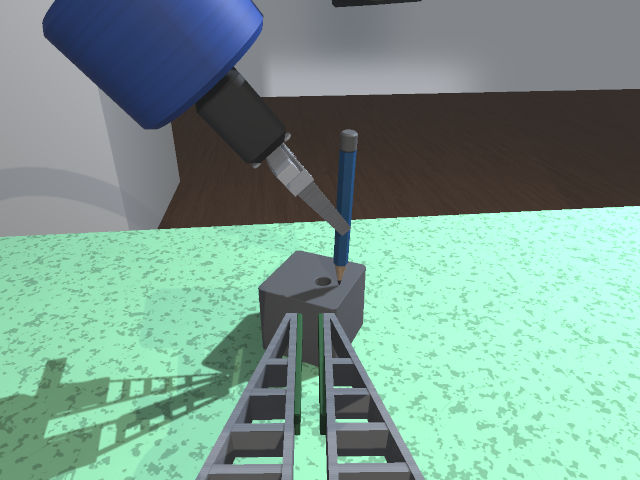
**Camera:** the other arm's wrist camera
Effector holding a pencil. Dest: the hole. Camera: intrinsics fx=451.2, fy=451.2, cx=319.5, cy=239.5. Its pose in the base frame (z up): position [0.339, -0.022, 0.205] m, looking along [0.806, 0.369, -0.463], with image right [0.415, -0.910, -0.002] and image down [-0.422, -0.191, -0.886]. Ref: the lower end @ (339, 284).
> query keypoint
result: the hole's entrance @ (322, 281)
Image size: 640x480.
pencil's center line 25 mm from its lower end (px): (341, 251)
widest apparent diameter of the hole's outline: 16 px
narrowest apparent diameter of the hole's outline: 9 px
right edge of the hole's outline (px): (330, 281)
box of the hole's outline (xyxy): [314, 276, 330, 285]
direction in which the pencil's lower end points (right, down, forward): [-0.03, 0.85, 0.53]
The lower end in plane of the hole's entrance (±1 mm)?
yes
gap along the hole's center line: 1 mm
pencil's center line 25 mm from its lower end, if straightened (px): (339, 249)
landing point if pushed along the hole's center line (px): (339, 285)
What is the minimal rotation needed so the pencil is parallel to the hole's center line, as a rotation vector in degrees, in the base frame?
[-4, 3, 0]
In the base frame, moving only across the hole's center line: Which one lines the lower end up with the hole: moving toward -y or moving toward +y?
+y
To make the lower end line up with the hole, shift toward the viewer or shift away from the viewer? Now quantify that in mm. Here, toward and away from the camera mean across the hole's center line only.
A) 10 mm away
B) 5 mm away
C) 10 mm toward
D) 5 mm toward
B
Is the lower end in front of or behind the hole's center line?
in front
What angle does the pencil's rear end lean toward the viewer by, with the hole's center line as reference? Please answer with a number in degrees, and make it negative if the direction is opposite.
4
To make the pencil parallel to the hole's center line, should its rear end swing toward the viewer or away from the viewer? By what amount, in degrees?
4° away
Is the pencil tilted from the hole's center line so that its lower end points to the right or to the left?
left
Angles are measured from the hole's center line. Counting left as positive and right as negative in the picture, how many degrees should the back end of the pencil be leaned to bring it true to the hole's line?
2°
